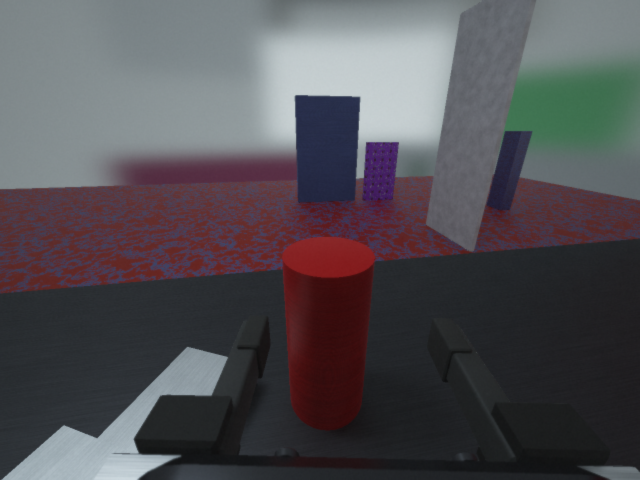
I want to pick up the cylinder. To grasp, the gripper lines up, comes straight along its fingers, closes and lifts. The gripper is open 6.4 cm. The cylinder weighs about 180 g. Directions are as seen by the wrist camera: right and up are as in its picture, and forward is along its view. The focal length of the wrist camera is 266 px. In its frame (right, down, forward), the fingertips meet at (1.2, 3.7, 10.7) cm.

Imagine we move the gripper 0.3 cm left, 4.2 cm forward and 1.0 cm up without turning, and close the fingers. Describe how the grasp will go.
It's held firmly, and lifts cleanly.

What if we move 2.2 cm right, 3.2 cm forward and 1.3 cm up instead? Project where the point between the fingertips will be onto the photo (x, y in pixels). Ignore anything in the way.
(383, 285)

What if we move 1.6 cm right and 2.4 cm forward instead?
(375, 315)

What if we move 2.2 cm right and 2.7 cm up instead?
(404, 264)

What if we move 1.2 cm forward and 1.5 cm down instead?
(345, 354)
